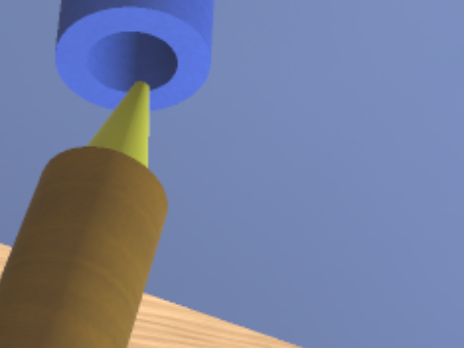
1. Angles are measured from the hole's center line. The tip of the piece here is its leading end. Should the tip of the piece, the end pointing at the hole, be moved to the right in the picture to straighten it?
No
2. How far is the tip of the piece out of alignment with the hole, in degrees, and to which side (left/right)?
10 degrees, right
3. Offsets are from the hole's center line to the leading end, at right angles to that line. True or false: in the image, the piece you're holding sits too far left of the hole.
False
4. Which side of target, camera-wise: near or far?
Far.
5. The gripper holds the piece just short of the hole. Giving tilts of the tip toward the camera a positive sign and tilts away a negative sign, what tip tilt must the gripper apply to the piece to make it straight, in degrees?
+12°
